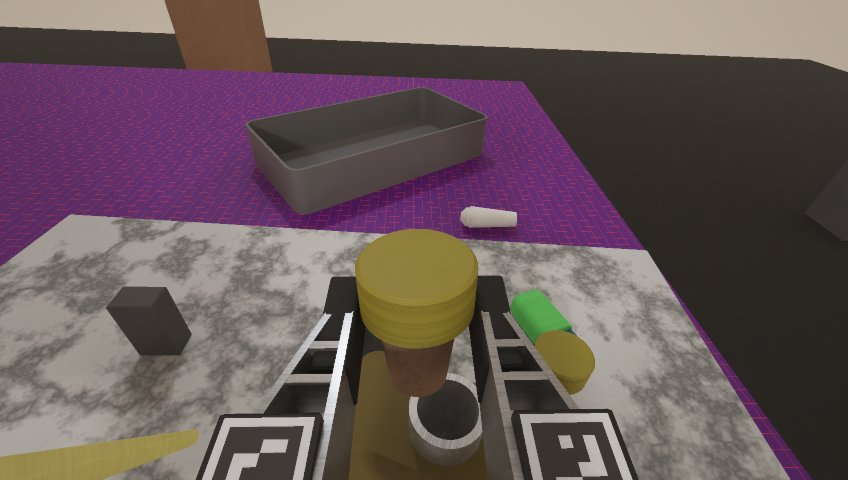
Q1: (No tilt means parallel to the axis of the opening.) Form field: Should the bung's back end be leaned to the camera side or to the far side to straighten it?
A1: The back end should be leaned 5° to the camera side.
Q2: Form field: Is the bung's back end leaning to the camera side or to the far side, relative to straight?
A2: The back end leans 5° to the far side.
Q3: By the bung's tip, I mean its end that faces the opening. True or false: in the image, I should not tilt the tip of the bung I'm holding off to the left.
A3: False
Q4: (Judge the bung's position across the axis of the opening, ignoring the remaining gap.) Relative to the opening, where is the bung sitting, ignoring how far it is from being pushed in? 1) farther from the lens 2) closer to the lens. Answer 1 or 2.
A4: 2
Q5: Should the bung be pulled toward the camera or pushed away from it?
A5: pushed
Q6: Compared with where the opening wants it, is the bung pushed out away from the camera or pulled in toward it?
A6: Pulled in
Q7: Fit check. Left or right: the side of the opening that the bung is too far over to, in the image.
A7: Left
